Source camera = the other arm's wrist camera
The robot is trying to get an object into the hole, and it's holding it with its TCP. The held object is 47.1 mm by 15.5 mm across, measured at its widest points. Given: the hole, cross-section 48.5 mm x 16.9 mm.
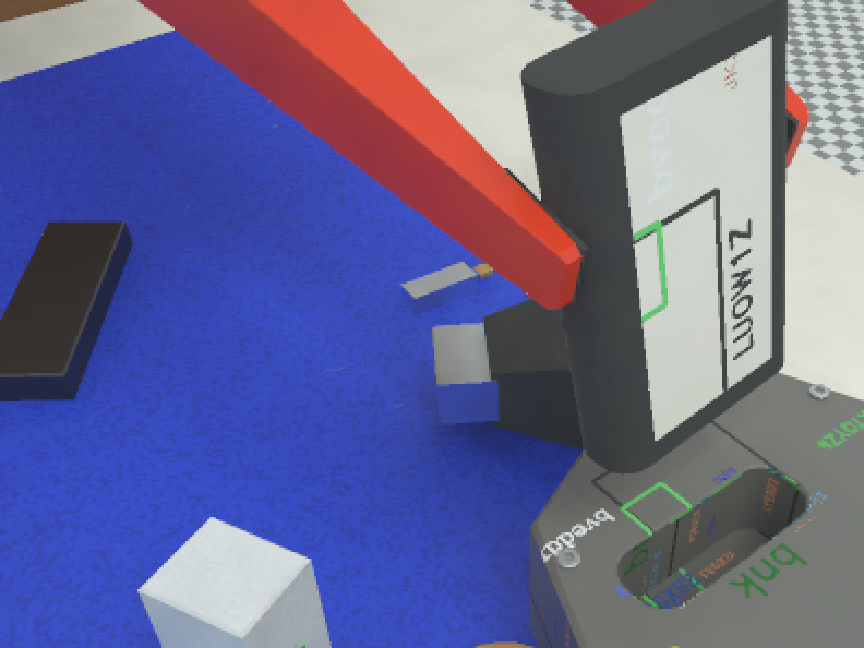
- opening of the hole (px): (715, 531)
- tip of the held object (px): (687, 400)
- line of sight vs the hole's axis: 41 degrees
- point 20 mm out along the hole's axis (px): (728, 465)
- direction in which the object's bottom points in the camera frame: [0.11, 0.71, 0.69]
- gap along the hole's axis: 29.3 mm
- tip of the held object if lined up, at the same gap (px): (735, 431)
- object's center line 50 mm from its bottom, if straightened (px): (721, 171)

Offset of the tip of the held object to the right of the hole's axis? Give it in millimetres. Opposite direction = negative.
-10.1

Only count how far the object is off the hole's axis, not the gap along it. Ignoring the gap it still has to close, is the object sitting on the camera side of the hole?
No
